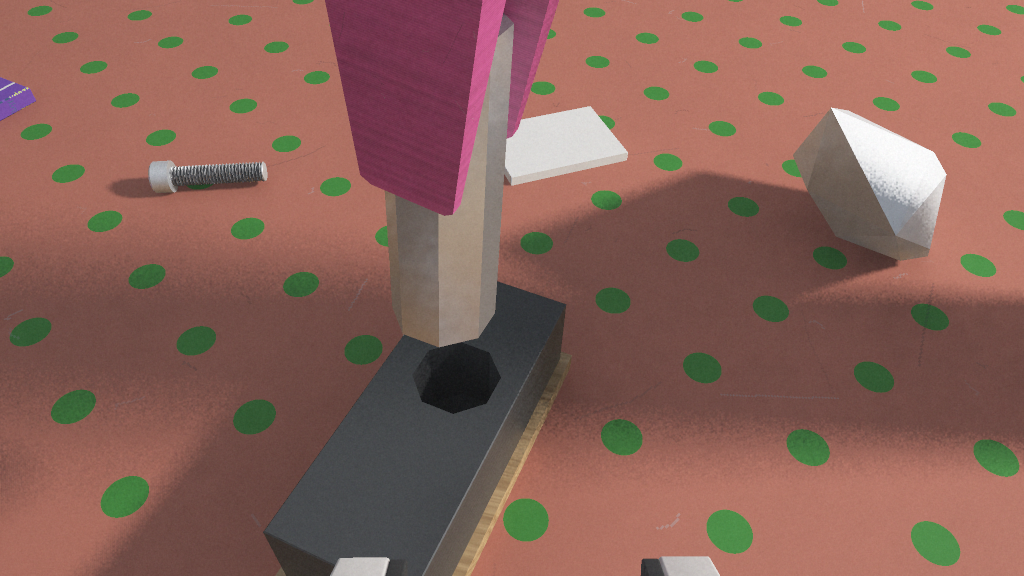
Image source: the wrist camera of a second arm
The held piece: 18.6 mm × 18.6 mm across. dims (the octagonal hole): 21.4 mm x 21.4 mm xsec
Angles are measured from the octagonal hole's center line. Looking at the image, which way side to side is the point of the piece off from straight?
Left
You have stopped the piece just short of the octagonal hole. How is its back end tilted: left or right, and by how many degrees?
Right, 3°
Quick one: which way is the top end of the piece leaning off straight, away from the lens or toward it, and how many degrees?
Away from the lens, 5°
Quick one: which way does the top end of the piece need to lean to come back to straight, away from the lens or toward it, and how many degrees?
Toward the lens, 5°
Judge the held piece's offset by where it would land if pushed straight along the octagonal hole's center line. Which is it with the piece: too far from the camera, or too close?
Too close to the camera, 18 mm.
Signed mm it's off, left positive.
2 mm
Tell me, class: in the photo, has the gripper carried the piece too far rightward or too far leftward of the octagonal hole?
It has carried it too far leftward.
